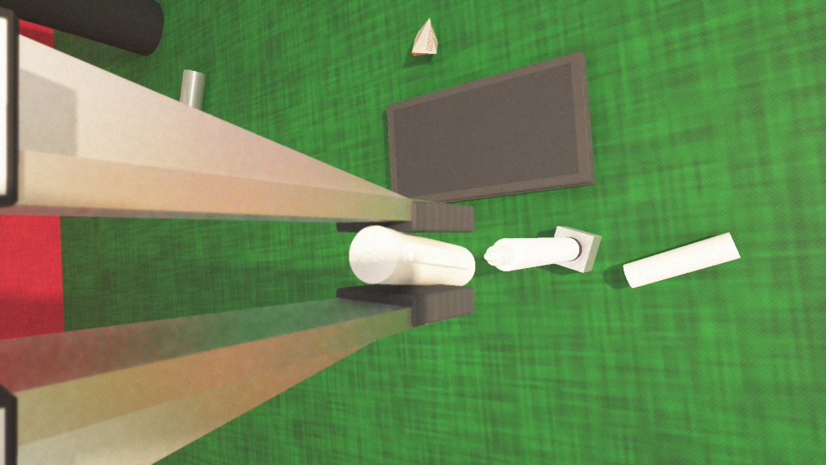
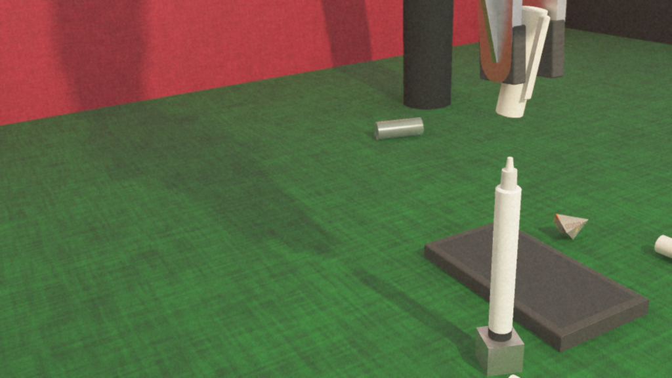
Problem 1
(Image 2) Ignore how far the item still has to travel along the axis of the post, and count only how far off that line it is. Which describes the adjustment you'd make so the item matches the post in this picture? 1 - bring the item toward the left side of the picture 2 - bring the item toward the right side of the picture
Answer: 2
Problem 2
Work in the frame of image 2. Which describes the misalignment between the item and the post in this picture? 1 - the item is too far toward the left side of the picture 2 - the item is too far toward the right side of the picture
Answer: 1
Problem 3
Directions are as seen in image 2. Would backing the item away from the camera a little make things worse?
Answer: No
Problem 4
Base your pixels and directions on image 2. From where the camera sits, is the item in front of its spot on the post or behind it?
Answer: in front
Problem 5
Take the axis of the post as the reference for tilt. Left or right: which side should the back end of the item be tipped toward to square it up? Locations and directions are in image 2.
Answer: Left
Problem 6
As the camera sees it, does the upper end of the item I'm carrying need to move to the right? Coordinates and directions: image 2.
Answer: No
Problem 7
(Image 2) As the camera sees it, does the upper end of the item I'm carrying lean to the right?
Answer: Yes
